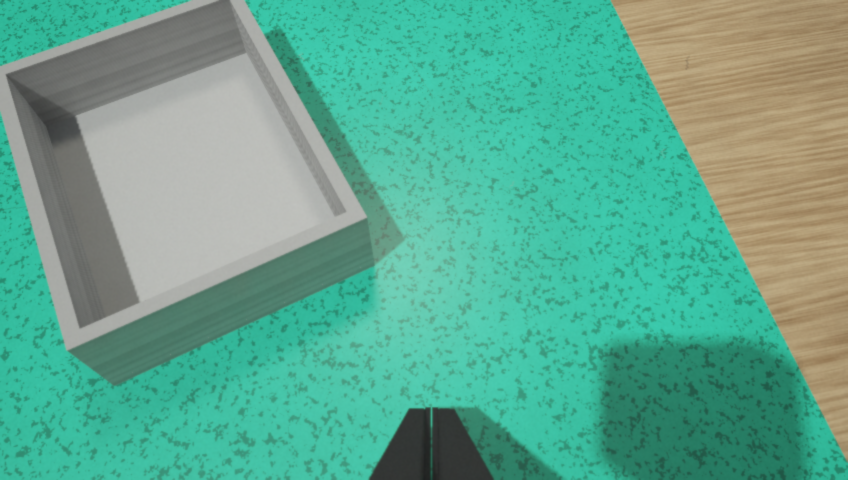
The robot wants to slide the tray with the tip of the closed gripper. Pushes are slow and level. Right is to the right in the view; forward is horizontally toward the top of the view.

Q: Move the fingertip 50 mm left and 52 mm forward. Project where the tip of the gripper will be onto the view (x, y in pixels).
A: [249, 238]

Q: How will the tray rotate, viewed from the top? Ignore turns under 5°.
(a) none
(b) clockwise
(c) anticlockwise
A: a
